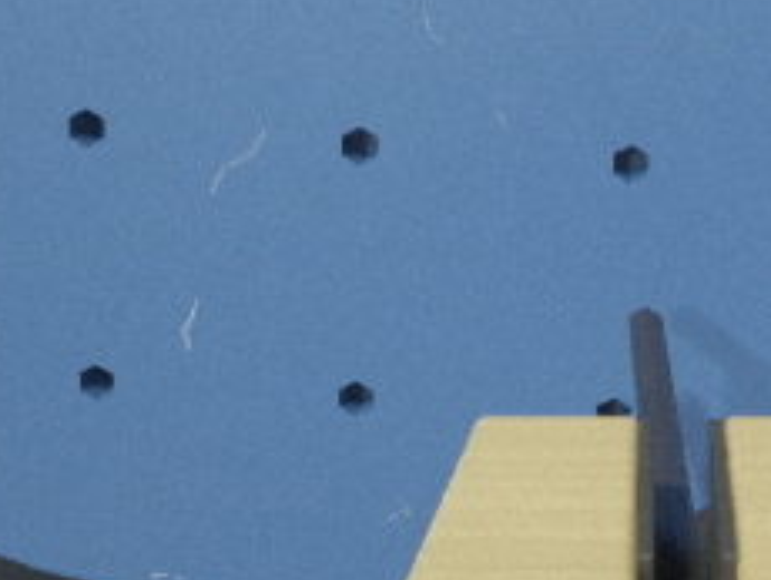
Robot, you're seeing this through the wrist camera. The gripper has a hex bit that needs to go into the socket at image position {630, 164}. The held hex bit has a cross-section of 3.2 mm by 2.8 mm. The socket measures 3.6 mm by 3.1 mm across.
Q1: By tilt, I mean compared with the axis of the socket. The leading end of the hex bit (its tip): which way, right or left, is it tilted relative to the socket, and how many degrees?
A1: Left, 3°

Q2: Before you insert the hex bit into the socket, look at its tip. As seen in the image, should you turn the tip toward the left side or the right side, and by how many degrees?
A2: The right side, 3 degrees

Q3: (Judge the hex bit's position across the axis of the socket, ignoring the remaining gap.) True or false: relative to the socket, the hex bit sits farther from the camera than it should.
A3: True

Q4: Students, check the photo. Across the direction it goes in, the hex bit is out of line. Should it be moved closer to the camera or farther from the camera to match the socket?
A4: Closer

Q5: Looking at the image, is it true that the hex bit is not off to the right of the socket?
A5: No

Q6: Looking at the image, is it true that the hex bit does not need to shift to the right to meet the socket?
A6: Yes

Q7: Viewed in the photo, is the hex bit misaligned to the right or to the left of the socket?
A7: Right
